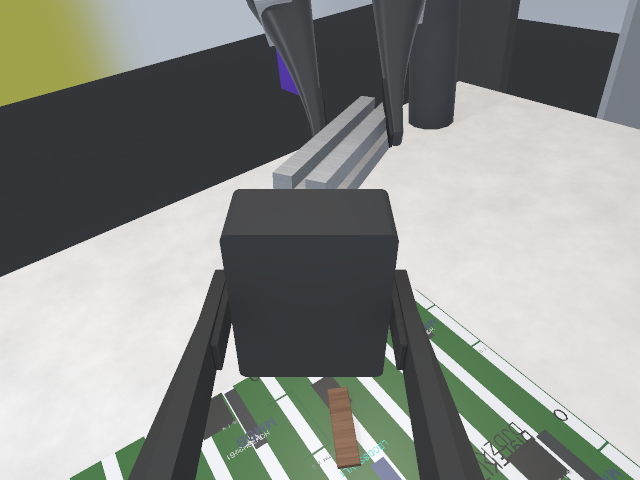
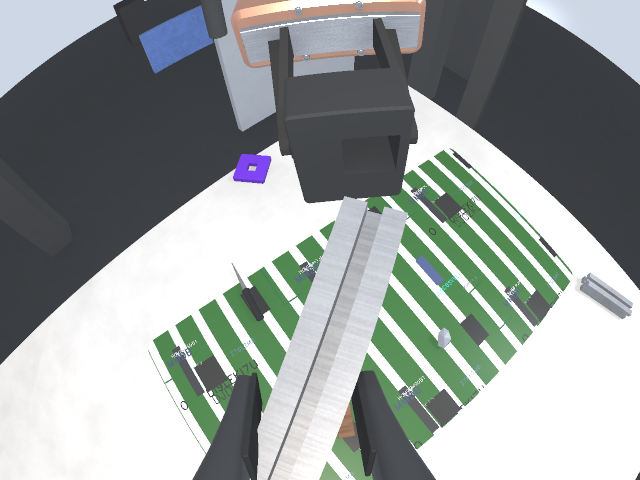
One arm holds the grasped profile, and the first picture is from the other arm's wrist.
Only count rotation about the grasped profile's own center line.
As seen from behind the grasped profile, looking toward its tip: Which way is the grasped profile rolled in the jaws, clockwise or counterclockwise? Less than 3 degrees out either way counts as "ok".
counterclockwise
